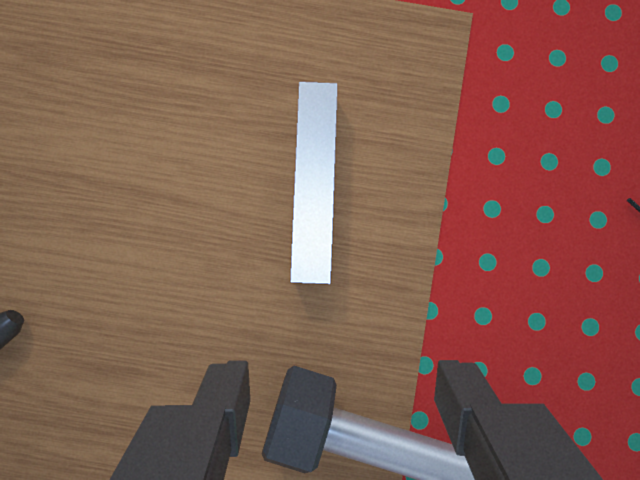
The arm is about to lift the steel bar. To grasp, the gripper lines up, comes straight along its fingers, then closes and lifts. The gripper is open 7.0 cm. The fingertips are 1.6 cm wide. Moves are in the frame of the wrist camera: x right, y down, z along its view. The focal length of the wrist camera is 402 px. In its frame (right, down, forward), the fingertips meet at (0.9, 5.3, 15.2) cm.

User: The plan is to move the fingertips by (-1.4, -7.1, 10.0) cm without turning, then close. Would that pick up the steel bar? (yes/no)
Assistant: yes

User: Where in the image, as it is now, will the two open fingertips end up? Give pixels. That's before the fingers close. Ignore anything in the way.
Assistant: (255, 211) and (367, 211)

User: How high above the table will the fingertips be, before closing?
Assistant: 1.8 cm
